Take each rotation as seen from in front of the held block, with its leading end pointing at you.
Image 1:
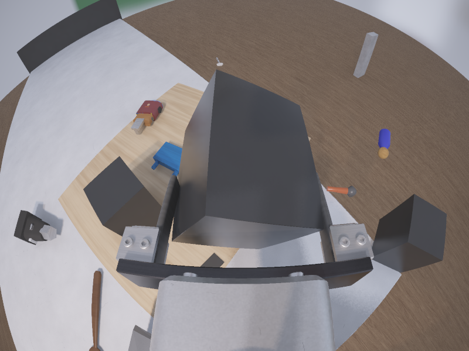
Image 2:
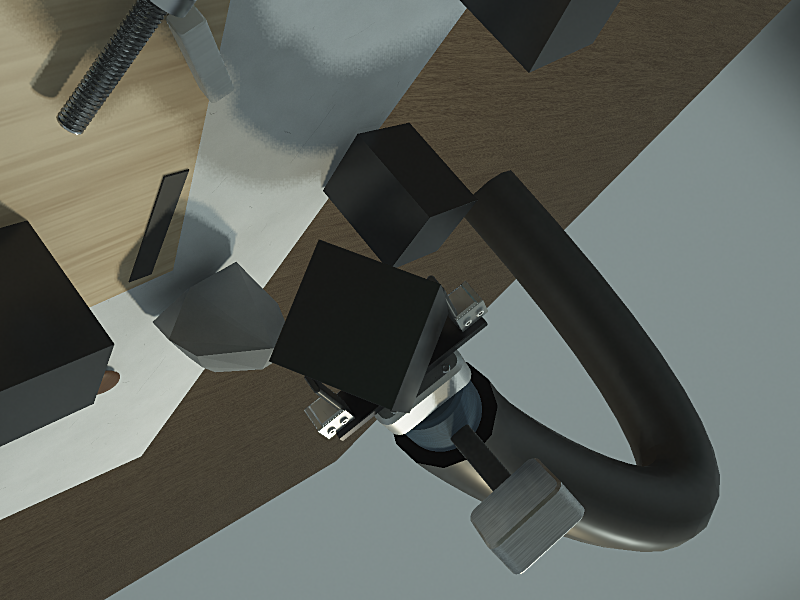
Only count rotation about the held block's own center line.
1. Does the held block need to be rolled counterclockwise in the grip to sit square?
no
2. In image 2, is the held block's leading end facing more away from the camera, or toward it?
toward
